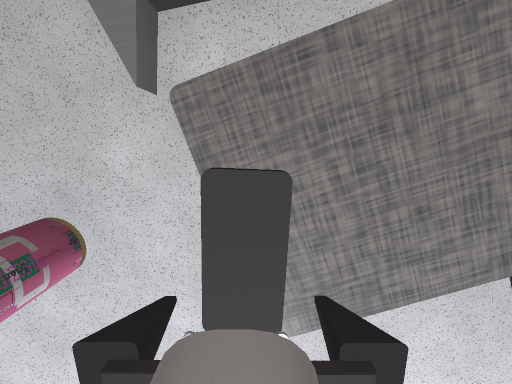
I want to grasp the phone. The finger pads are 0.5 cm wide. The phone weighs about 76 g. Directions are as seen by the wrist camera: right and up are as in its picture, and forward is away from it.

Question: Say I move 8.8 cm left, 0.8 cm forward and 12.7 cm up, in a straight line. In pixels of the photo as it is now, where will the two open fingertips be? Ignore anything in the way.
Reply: [41, 92] and [170, 90]

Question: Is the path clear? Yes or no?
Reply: Yes
